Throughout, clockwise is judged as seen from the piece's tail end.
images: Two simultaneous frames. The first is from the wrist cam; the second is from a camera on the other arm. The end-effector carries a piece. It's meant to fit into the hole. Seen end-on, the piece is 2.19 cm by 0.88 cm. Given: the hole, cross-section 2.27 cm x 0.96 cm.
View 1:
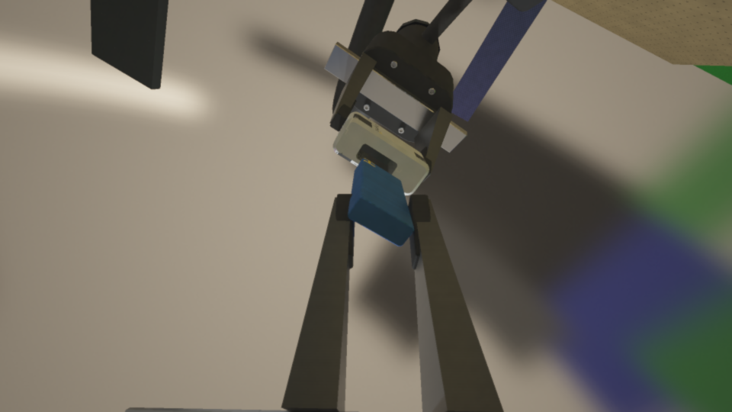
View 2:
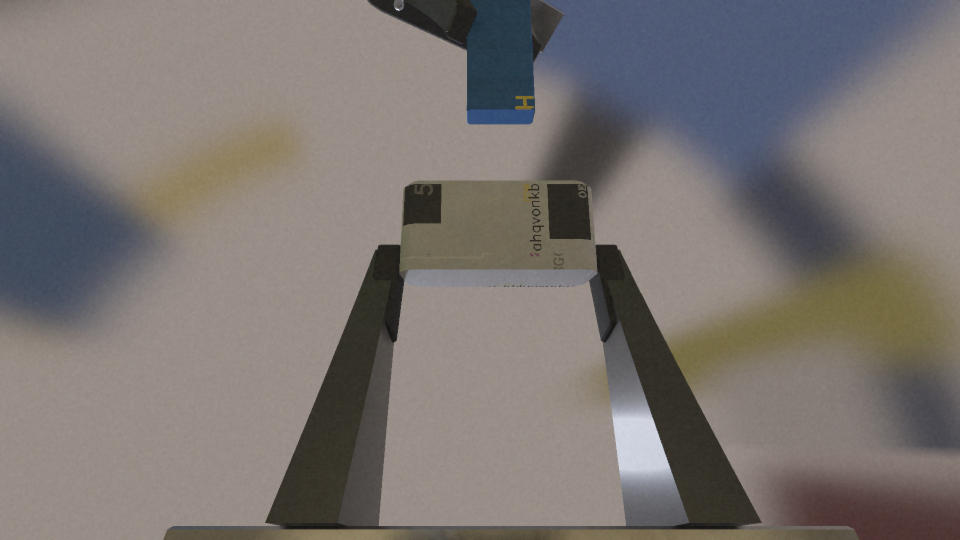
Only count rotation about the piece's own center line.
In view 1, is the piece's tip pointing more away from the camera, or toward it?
away

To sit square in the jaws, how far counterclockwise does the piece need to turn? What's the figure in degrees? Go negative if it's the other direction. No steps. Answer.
31.7
